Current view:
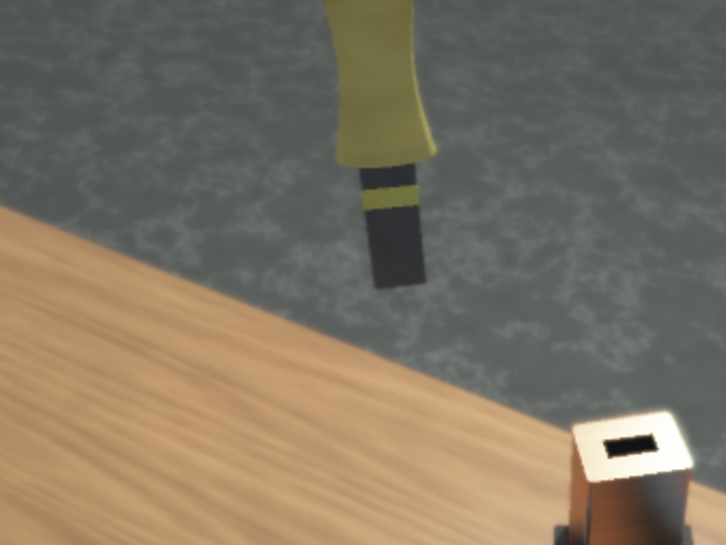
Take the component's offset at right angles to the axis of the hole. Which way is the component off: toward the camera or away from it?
Away from the camera, 10.4 mm.
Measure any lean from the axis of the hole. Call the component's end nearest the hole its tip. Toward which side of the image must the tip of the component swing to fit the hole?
Left
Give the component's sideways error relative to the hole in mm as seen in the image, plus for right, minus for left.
-25.3 mm
